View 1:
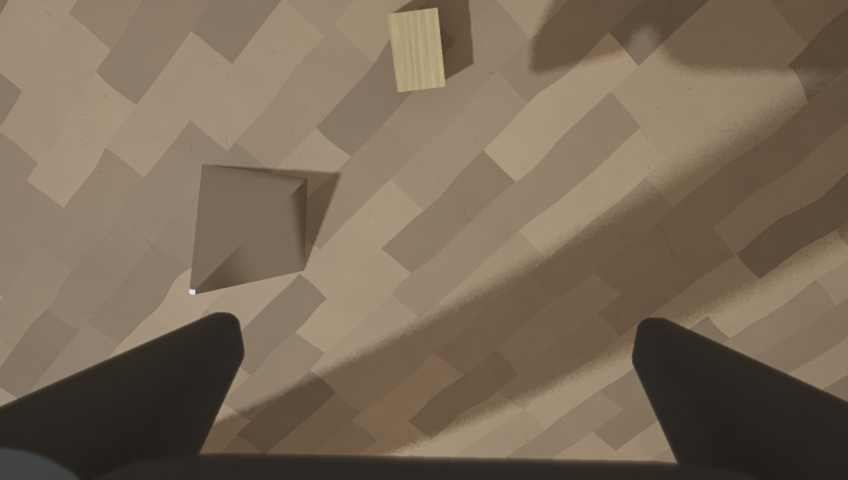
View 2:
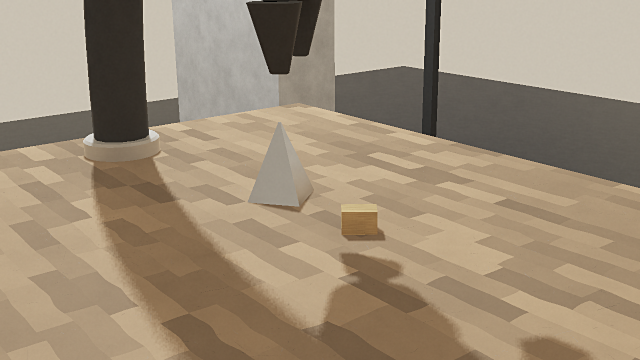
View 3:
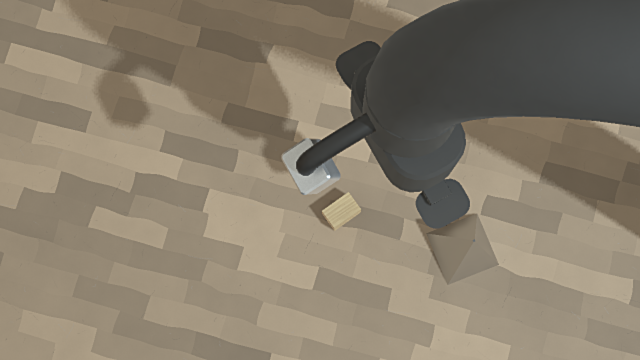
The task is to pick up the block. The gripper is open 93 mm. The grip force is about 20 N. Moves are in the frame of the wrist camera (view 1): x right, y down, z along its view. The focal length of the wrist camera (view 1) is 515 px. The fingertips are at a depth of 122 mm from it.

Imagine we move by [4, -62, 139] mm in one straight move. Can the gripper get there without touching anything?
No.
